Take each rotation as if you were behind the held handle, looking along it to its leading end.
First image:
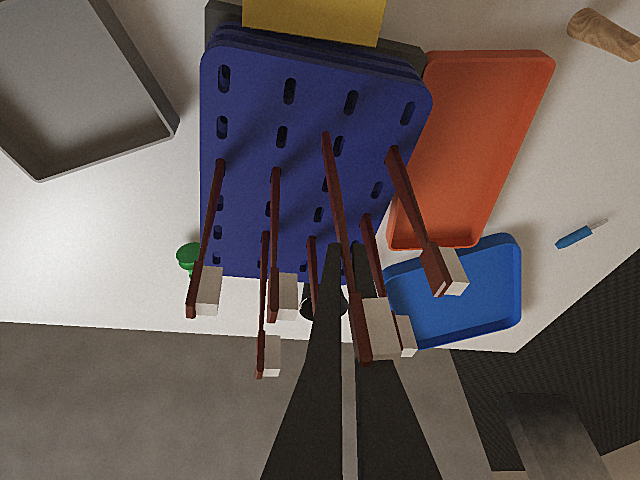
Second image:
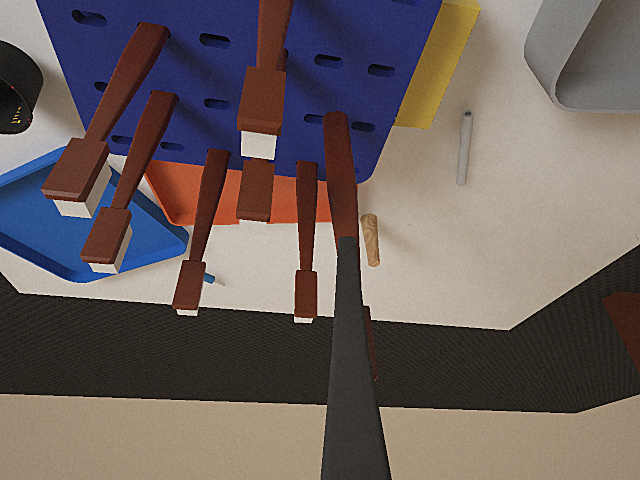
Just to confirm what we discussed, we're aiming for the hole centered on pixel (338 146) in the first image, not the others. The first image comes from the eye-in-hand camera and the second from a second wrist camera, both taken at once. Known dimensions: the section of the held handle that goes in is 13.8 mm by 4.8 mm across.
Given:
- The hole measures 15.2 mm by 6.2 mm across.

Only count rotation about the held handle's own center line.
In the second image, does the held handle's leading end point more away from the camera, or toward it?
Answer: Away

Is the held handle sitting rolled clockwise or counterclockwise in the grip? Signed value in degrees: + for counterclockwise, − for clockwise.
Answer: +2
